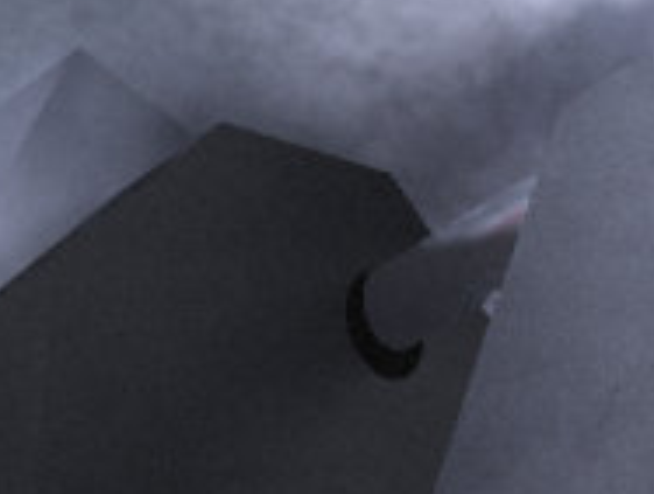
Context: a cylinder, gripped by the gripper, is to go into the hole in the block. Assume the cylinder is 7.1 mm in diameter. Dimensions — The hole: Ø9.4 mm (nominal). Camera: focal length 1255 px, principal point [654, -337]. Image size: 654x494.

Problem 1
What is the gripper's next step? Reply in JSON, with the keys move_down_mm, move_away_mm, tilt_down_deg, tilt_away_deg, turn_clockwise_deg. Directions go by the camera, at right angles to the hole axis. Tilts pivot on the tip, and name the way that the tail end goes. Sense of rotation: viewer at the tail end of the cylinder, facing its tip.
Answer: {"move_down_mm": 0.8, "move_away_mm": 0.3, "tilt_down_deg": 0, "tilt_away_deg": 0, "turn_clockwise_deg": 0}
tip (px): [392, 307]
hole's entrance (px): [385, 322]
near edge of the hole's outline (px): [352, 342]
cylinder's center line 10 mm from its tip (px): [476, 257]
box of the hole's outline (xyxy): [346, 268, 423, 379]
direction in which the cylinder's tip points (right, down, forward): [-0.78, 0.57, 0.28]
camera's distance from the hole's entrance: 12.7 cm
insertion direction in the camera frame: [-0.78, 0.57, 0.27]
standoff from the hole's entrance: 1.5 mm
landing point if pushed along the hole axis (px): [380, 314]
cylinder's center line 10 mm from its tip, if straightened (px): [476, 257]
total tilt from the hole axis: 0°
